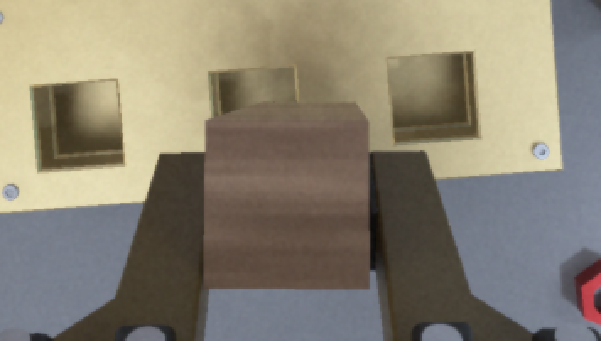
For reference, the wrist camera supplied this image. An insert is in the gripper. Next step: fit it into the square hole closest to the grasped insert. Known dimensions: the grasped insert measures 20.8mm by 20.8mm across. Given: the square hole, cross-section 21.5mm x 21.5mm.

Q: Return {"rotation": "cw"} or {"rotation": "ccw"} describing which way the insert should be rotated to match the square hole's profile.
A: {"rotation": "ccw"}

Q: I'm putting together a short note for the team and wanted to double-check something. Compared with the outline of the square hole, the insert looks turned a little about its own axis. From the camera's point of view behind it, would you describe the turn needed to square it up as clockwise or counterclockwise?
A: Counterclockwise

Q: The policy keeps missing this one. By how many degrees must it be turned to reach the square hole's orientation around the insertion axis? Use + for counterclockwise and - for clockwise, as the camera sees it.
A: 4.4°

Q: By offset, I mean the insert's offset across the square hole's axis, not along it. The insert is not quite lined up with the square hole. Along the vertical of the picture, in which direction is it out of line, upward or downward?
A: Downward

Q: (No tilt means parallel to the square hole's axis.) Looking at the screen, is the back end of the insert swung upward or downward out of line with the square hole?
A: upward

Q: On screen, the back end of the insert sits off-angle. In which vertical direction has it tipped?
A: Up

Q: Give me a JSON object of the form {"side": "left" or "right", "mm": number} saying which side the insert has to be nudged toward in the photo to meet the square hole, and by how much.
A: {"side": "left", "mm": 14}
